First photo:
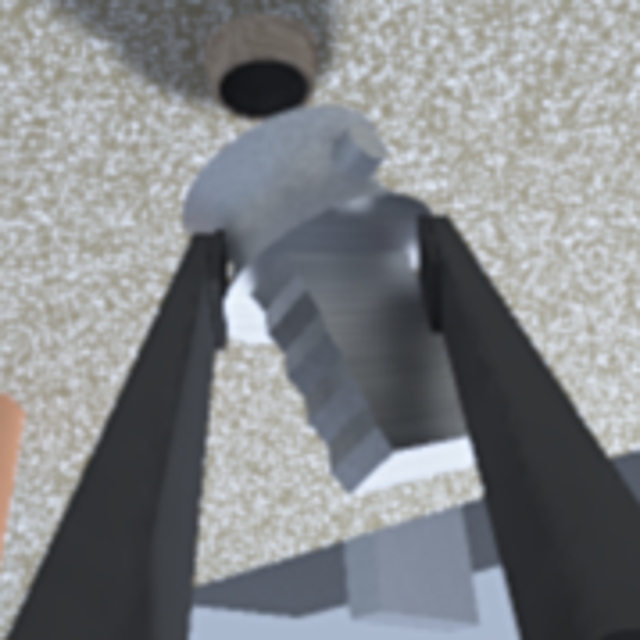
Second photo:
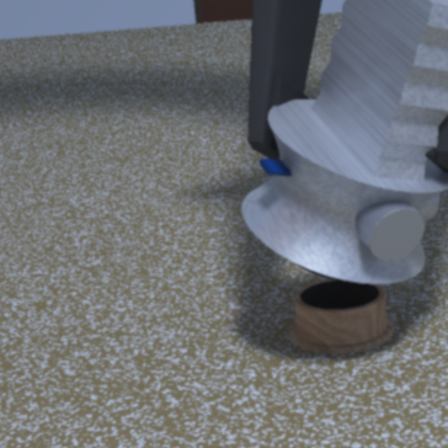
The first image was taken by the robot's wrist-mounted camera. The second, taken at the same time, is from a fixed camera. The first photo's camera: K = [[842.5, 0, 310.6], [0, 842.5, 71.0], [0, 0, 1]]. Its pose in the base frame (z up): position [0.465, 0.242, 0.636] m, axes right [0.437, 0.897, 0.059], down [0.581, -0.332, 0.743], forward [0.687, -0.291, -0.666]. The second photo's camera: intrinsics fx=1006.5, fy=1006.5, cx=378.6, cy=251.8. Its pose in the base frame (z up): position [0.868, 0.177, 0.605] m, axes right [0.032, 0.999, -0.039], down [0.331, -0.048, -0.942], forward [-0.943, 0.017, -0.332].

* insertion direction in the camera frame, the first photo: [-0.06, -0.74, 0.67]
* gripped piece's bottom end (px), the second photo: (325, 258)
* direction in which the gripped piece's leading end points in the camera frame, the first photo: [-0.43, -0.66, 0.62]
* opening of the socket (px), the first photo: (263, 90)
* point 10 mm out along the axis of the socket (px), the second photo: (337, 260)
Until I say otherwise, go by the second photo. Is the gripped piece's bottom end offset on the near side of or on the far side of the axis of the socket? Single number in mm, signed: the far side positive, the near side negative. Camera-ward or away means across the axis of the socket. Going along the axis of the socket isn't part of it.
-8.4
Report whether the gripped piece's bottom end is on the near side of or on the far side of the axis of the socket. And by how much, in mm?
8.4 mm to the near side
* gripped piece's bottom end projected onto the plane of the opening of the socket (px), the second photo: (328, 306)
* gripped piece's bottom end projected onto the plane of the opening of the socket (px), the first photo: (268, 112)
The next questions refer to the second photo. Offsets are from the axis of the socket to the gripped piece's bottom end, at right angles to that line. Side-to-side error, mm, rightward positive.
-3.4 mm
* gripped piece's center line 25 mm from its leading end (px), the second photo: (353, 177)
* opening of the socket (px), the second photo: (339, 294)
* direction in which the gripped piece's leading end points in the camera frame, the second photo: [-0.31, 0.84, 0.43]
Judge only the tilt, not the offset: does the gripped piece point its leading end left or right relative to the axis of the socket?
left
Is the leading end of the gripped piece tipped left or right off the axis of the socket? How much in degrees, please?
20 degrees left
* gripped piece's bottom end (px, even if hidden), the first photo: (270, 157)
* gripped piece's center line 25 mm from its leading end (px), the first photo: (314, 237)
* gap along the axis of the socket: 13.9 mm
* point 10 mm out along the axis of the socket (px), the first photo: (264, 121)
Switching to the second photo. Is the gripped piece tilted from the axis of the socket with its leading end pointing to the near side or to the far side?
far side
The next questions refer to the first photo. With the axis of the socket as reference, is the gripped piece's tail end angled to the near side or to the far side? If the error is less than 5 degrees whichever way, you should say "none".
none
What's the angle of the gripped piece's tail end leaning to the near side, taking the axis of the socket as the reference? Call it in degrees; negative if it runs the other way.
2
